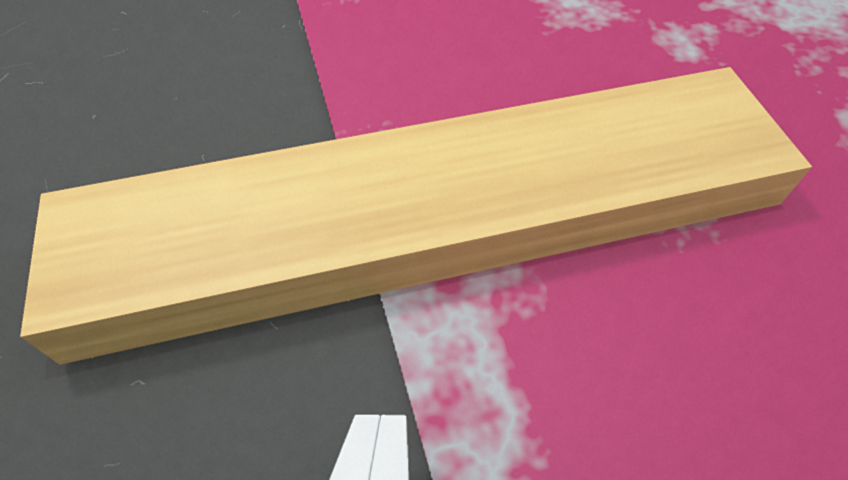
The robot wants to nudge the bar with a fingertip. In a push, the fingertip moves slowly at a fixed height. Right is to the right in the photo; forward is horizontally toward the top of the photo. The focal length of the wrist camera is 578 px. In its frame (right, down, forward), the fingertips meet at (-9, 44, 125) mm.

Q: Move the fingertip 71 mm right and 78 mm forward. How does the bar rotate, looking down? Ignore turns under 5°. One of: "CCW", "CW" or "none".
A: CCW

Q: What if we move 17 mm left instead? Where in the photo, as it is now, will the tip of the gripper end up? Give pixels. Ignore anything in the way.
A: (302, 443)
